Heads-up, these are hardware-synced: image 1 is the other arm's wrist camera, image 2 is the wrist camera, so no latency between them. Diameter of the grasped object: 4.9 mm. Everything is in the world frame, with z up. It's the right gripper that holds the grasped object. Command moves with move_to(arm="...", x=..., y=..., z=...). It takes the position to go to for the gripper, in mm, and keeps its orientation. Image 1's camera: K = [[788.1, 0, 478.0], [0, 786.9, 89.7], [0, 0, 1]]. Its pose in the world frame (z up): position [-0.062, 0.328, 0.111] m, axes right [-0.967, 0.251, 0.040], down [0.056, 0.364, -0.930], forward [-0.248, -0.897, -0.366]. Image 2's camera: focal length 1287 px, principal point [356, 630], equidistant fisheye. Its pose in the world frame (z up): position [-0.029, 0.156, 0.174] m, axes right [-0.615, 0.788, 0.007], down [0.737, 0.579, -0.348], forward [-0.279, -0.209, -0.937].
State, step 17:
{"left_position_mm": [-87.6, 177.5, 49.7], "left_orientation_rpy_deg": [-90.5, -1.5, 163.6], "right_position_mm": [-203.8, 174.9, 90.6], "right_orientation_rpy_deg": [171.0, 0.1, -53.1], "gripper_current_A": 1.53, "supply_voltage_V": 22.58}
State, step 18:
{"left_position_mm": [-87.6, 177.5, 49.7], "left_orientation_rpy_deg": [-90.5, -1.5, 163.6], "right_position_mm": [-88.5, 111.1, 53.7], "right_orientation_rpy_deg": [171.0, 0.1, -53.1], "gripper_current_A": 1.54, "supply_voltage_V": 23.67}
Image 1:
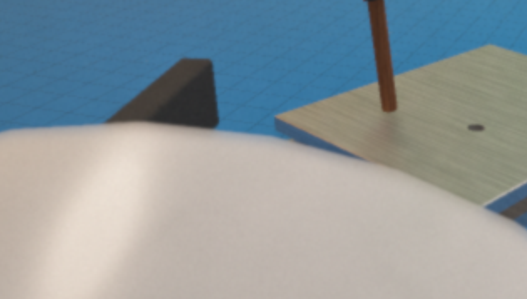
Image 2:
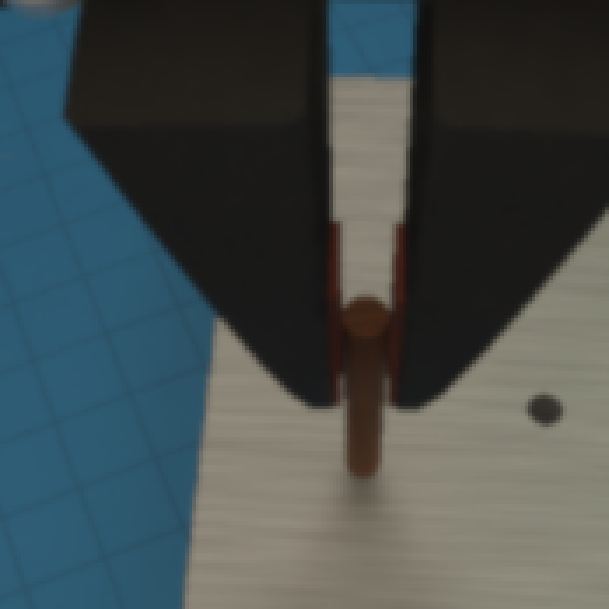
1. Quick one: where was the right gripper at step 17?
[-203.8, 174.9, 90.6]
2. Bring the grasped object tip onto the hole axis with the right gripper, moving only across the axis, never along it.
move_to(arm="right", x=-112.3, y=125.9, z=53.7)
